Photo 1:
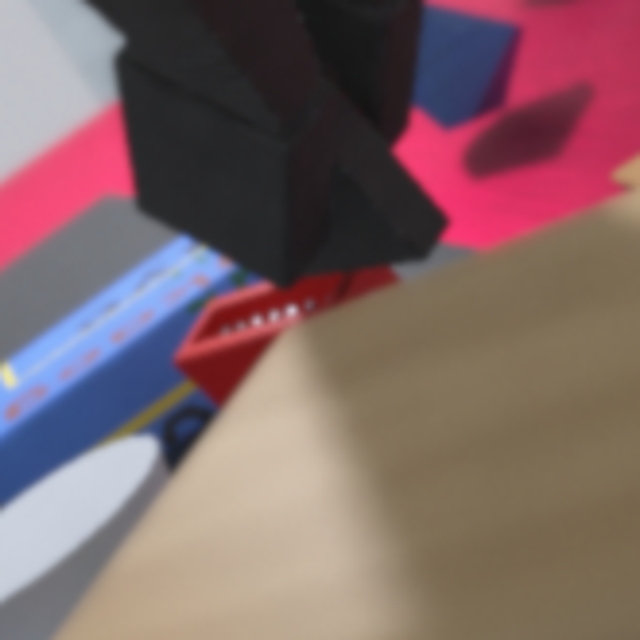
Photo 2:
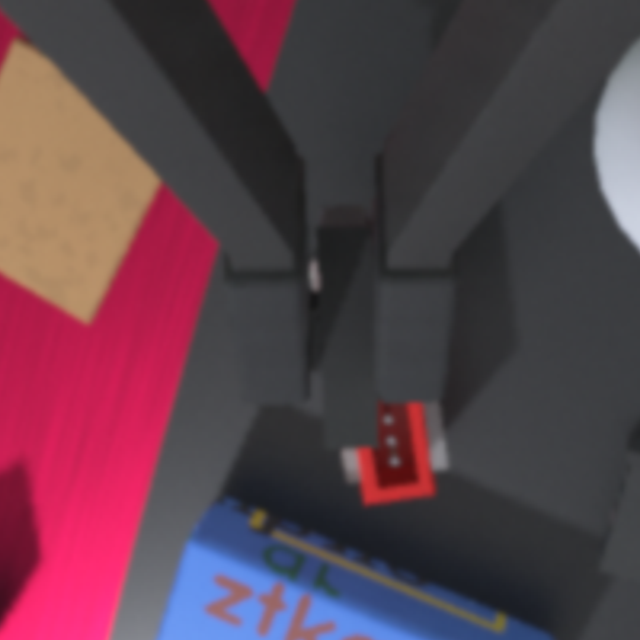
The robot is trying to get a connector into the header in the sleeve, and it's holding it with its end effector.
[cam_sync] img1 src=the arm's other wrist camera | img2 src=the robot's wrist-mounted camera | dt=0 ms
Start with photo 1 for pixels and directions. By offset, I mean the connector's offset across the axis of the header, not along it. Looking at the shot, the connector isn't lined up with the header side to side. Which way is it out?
Right

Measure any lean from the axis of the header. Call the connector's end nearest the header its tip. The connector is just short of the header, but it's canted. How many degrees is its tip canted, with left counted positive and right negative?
+2°

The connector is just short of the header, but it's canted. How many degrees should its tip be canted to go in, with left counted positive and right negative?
-2°

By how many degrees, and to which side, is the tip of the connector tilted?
2° to the left

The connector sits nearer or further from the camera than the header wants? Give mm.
Nearer, 10.6 mm.

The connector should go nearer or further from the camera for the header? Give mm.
Further, 10.6 mm.

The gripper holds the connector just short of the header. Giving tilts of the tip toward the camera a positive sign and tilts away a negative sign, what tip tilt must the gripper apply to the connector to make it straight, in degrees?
+2°

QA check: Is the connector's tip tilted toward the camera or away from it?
The tip is tilted 2° away from the camera.

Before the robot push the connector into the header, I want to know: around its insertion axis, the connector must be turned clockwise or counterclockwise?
Counterclockwise

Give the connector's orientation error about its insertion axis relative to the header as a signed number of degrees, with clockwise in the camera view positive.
7°
